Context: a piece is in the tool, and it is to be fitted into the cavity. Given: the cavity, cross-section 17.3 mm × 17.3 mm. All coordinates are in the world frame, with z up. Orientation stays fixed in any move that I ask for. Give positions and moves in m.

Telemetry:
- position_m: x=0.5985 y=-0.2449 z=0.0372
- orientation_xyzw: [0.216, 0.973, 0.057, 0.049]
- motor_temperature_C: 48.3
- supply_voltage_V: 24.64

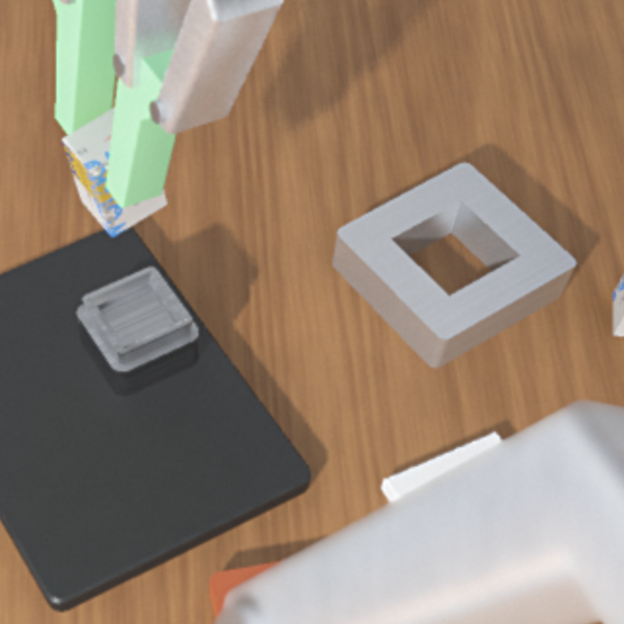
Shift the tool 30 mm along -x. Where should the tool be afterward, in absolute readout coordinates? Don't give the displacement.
x=0.5685 y=-0.2449 z=0.0372
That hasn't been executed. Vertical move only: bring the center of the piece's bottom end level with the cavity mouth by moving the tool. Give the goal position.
x=0.5985 y=-0.2449 z=0.0021
